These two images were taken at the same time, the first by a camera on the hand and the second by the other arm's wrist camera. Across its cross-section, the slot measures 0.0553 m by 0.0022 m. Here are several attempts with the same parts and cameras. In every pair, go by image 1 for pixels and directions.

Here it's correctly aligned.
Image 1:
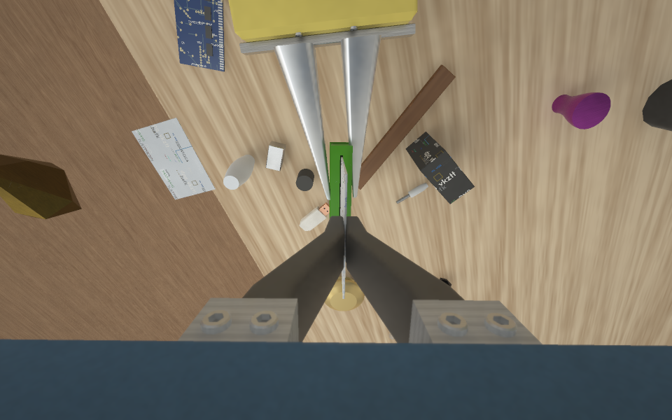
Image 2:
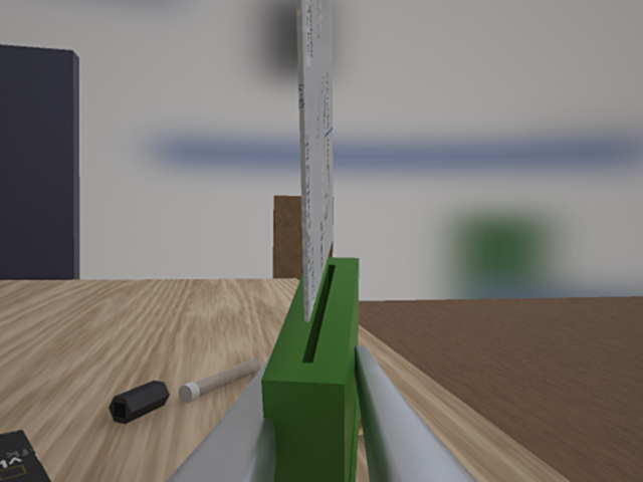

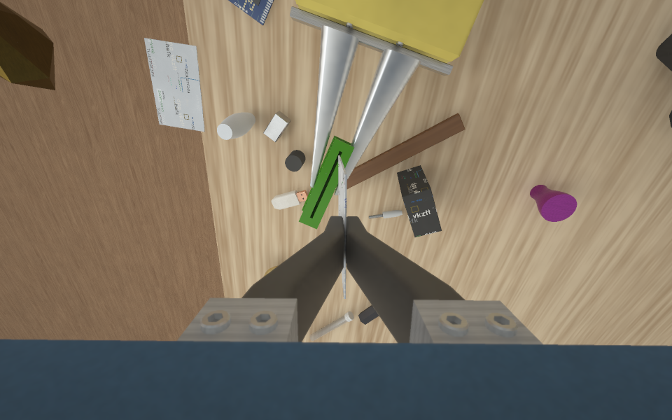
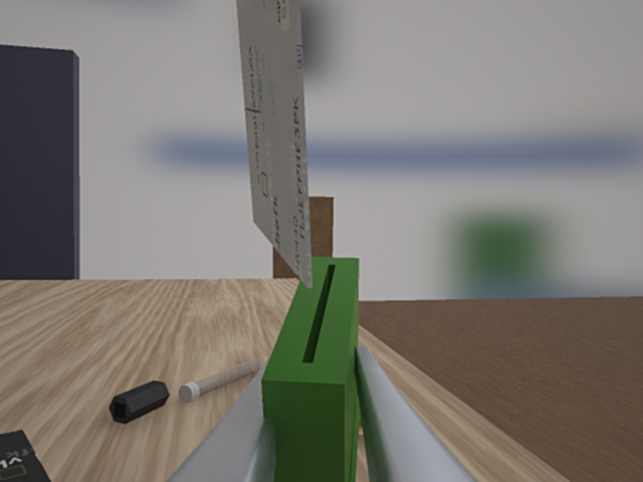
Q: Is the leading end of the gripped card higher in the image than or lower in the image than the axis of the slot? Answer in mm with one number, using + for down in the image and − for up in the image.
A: 4
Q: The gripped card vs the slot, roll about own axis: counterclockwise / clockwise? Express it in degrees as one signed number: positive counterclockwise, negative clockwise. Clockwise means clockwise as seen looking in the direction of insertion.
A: 24
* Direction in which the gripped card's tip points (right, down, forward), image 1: [-0.02, -0.27, 0.96]

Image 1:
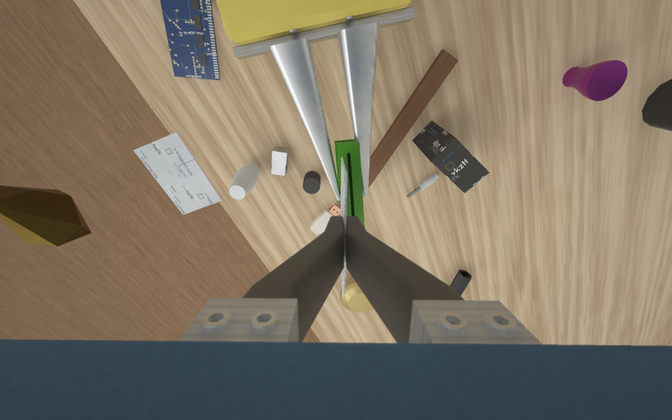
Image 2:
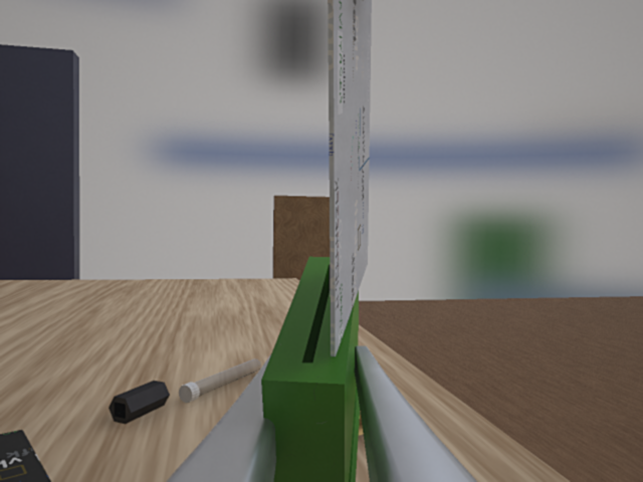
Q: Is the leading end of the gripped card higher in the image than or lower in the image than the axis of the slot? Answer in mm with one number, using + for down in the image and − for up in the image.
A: 2
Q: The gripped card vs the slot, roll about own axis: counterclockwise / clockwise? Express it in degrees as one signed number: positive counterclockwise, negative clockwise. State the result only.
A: -6
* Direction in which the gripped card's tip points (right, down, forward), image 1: [0.00, -0.26, 0.97]

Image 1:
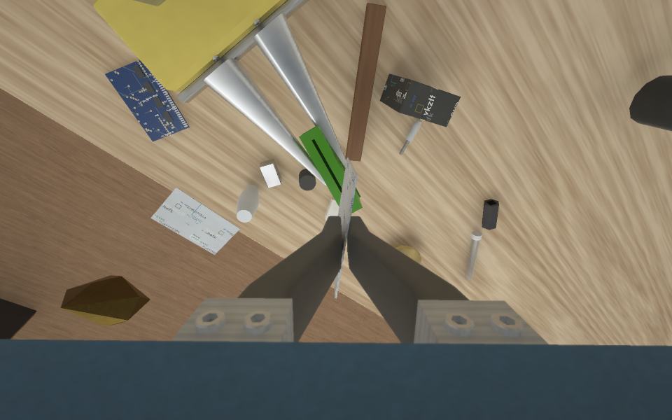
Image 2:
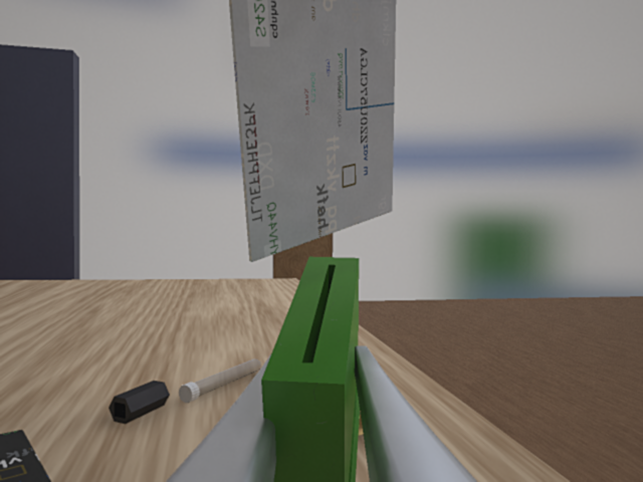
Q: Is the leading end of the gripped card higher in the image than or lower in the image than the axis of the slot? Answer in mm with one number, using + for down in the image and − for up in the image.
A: 14
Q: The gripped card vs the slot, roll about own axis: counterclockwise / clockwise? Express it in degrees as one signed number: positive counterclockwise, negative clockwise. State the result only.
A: -38
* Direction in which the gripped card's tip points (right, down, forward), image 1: [0.00, -0.26, 0.97]

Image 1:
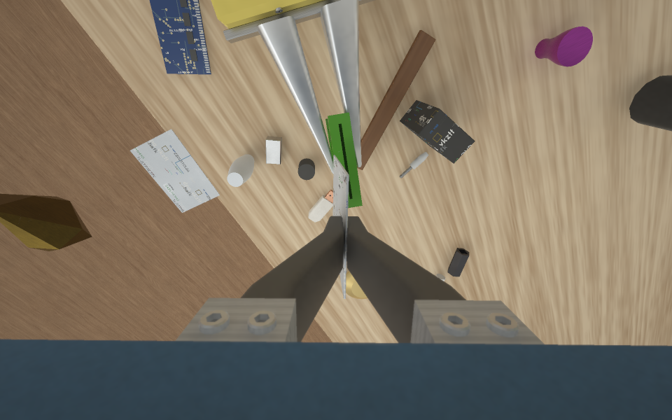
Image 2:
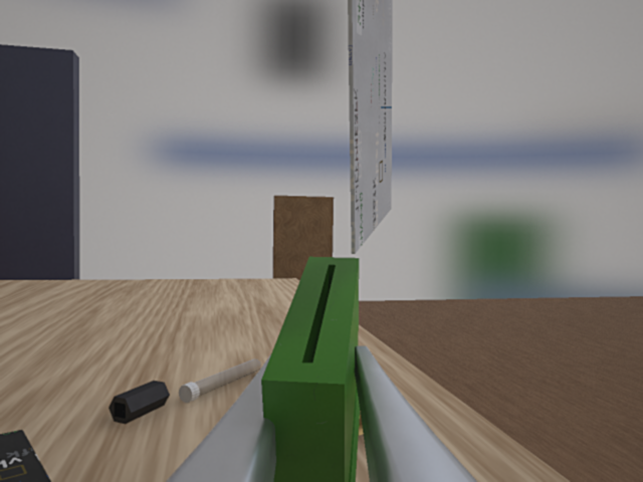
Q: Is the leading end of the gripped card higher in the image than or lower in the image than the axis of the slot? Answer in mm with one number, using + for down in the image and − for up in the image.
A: 21
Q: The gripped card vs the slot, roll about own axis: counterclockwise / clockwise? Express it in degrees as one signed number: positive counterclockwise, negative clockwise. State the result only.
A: -10
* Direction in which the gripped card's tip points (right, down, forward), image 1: [-0.07, -0.28, 0.96]
